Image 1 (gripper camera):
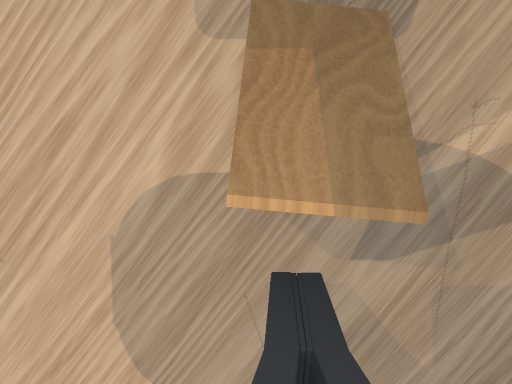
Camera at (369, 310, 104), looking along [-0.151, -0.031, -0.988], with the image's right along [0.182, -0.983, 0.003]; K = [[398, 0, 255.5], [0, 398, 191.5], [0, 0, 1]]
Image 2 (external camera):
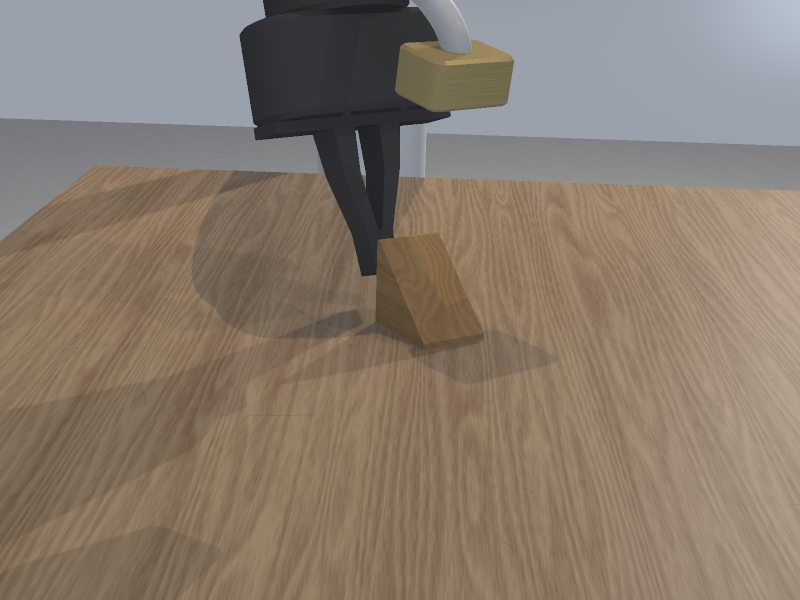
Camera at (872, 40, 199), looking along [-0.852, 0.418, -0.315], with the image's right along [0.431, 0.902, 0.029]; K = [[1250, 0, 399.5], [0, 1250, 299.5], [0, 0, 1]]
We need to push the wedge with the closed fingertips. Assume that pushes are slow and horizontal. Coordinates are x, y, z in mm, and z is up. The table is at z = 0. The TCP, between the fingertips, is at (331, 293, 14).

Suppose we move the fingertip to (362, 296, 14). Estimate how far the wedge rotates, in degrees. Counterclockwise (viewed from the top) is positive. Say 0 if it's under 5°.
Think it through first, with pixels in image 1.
The push goes from (294, 297) to (308, 171).
In image 1, it goes mostly up.
The center of mass is at (313, 122).
The push's line passes through the center of mass.
Pushing up, through the center of mass, slides it with almost no turn.
Answer: 0

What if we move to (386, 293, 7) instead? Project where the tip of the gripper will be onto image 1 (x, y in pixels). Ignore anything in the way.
(336, 68)

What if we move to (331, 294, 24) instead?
(297, 315)
